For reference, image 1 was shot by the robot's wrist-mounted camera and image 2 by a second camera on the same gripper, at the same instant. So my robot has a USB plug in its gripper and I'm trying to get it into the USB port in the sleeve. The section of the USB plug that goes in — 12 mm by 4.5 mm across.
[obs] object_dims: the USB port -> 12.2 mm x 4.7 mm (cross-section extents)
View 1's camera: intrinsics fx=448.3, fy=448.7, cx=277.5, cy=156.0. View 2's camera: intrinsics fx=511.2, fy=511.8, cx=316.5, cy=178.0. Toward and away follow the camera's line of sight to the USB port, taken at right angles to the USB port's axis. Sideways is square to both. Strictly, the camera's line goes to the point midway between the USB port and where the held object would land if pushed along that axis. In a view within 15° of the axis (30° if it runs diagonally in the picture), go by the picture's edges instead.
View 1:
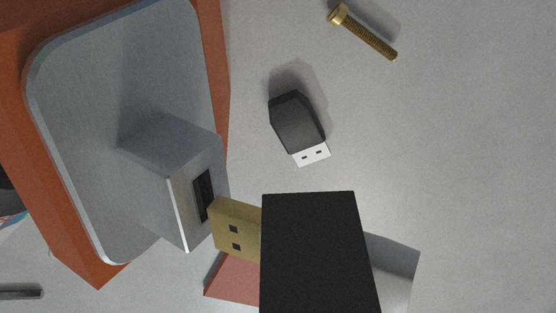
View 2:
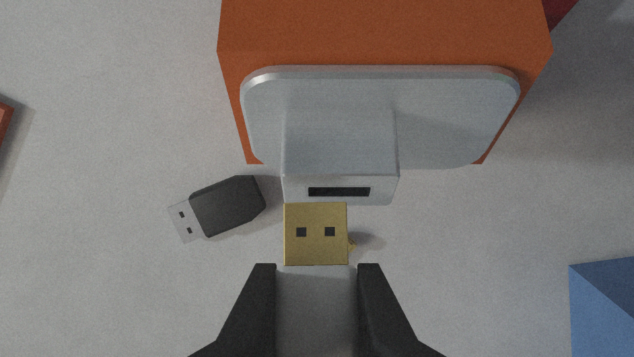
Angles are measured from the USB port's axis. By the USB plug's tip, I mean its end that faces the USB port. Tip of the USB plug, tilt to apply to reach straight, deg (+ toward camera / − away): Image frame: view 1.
-5°
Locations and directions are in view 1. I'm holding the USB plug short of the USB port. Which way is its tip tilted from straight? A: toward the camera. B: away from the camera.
A
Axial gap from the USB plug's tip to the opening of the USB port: 3 mm
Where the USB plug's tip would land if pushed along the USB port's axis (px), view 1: (204, 215)
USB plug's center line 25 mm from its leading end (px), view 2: (317, 339)
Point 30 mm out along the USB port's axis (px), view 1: (333, 265)
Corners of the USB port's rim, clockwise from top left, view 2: (308, 186), (371, 186), (368, 196), (308, 196)
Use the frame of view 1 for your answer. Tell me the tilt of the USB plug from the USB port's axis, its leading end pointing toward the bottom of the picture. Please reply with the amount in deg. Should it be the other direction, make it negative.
10
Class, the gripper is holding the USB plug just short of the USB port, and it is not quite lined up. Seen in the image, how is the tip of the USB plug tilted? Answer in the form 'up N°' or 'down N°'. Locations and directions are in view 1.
down 10°
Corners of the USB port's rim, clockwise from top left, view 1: (191, 181), (208, 167), (216, 210), (201, 224)
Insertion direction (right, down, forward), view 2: [0.00, -0.90, 0.43]
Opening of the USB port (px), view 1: (204, 196)
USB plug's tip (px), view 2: (315, 204)
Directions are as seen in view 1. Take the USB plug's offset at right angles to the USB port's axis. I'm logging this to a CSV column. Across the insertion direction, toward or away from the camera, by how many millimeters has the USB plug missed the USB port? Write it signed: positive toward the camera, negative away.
-3
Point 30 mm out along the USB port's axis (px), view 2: (342, 350)
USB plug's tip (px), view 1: (215, 222)
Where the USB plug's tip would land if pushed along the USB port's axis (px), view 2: (315, 189)
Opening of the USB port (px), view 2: (339, 191)
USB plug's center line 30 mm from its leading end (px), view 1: (358, 268)
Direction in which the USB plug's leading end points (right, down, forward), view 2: [-0.02, -0.97, 0.25]
